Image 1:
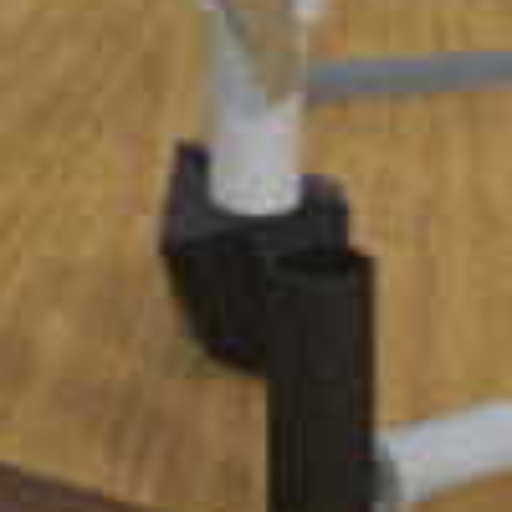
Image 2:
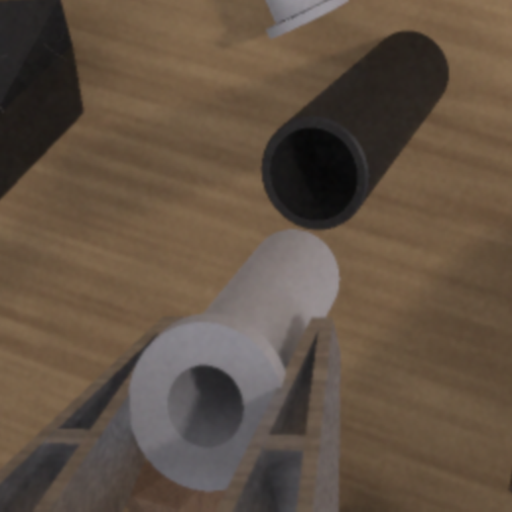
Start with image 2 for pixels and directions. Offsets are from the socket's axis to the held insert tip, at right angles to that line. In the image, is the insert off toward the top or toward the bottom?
Bottom

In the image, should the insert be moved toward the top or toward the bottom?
Top

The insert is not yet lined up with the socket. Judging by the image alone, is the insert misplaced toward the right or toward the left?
Toward the right

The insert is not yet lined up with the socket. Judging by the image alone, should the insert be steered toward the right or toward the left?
Toward the left

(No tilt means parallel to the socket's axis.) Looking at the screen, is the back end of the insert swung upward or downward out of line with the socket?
upward

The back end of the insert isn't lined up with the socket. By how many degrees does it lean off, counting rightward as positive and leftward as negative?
+4°

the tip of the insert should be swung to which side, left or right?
right

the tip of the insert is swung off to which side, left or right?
left
